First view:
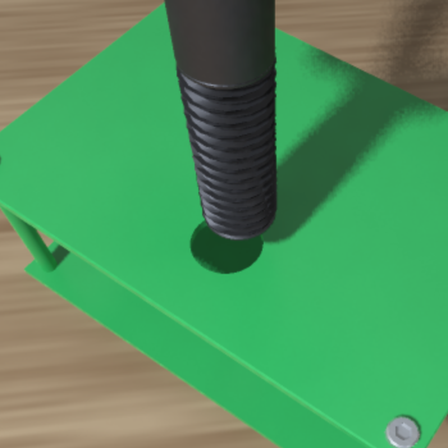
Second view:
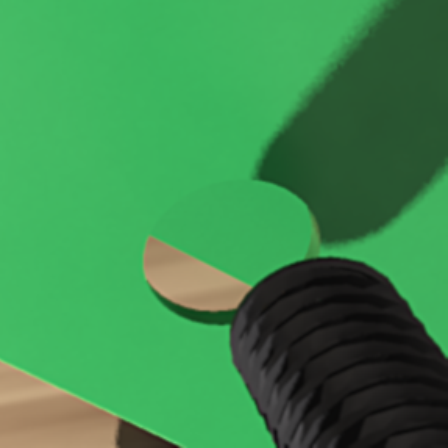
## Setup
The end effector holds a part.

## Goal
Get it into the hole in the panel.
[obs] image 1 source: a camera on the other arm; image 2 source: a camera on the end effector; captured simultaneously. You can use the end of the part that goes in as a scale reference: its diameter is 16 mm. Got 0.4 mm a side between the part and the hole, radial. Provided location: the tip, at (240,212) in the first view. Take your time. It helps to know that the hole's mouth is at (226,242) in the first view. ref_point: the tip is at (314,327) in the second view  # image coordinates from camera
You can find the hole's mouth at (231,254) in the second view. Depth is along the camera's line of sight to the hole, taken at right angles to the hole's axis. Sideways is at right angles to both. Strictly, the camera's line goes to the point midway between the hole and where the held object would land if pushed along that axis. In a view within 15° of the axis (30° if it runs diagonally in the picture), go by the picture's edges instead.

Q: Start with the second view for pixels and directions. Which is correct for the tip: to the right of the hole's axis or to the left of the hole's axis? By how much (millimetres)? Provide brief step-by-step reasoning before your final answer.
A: Tip at (314,327), hole at (231,254)
Gap along the axis ≈ 11.0 mm
Pushed straight in, it lands at (270,251)
Its miss has a component of 35.1 px right
Scale that way ≈ 10.66 px/mm
Offset = 35.1 / 10.66 = 3.3 mm
Answer: Right, 3.3 mm
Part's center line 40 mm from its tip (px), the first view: (223,35)
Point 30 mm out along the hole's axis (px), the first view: (213,145)
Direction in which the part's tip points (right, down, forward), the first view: [-0.02, 0.45, 0.89]
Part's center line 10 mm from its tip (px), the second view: (361,404)
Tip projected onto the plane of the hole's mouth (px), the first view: (242,243)
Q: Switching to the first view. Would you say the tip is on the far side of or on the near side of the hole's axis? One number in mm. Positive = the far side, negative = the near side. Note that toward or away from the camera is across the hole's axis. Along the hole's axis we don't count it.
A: -0.6
